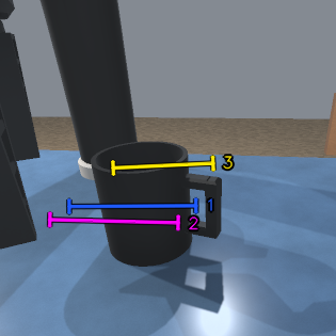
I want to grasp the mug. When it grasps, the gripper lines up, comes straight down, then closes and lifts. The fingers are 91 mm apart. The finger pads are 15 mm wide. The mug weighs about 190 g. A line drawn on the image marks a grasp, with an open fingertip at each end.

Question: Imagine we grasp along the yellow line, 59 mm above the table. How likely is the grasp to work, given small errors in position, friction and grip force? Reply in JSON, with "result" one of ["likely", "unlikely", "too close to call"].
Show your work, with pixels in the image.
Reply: Open fingertips: (113, 168) and (213, 163)
Way in: clear.
The fingers overlap it by 22 mm from their tips.
They only catch its edge, so the first finger pushes it aside.
Answer: {"result": "unlikely"}
